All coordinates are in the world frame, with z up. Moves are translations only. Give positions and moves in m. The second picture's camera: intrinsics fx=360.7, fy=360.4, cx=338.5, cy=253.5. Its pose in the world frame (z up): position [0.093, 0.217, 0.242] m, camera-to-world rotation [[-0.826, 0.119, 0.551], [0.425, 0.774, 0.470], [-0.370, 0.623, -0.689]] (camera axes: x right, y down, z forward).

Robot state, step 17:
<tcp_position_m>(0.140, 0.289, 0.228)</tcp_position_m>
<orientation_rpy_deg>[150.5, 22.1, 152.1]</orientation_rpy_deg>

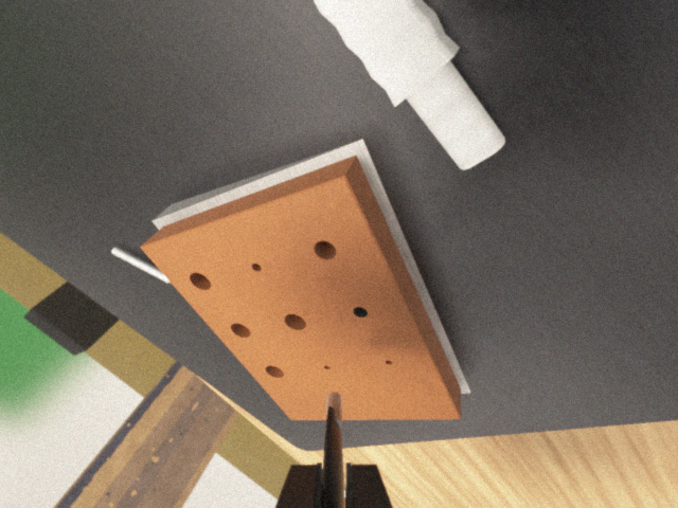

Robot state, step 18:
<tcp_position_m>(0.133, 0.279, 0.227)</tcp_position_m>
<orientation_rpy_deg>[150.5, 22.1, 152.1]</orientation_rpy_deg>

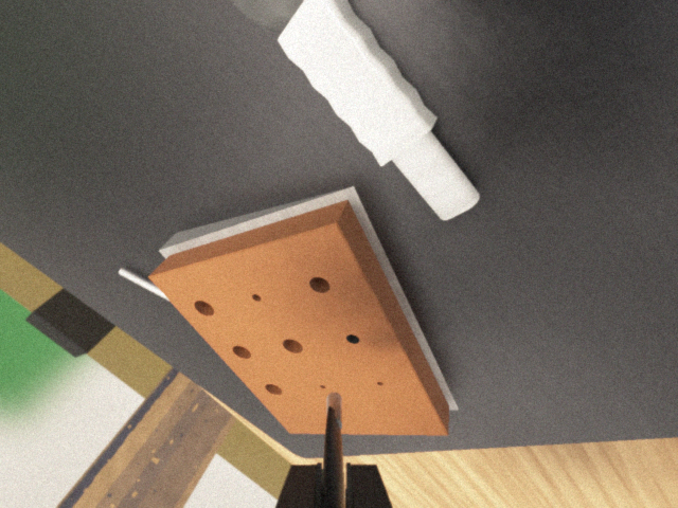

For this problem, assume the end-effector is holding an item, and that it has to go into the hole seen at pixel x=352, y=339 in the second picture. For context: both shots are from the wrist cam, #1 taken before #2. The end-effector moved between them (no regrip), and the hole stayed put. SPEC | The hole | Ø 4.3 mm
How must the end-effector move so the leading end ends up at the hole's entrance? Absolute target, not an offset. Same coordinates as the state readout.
(0.138, 0.282, 0.205)
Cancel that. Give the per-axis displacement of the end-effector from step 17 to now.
(-0.007, -0.010, -0.001)
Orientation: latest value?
[150.5, 22.1, 152.1]
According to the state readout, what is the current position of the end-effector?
(0.133, 0.279, 0.227)
